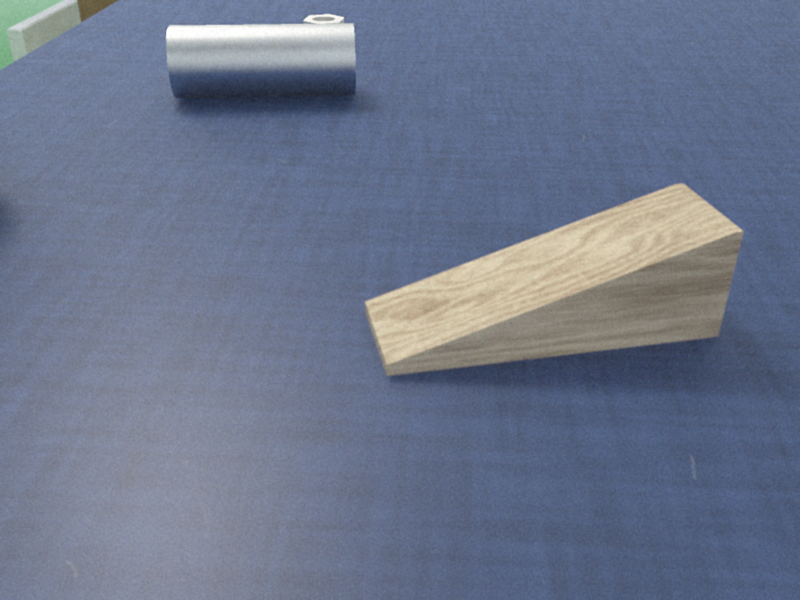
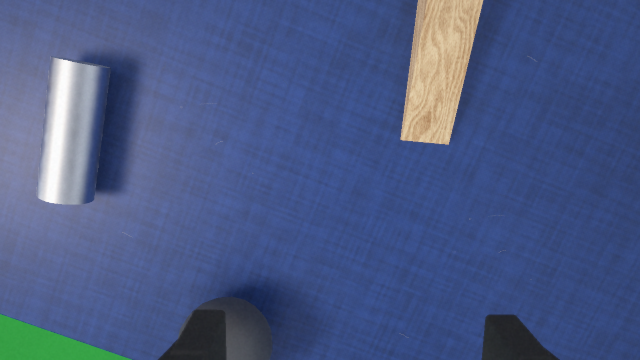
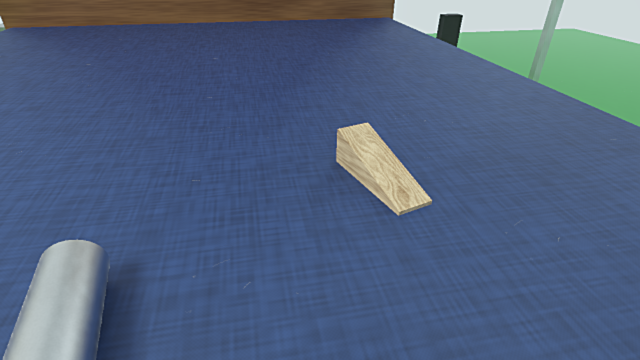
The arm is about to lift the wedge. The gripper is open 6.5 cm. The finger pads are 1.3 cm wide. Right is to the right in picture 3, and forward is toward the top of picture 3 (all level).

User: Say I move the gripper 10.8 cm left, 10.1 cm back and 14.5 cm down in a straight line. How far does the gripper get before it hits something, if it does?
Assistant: All the way
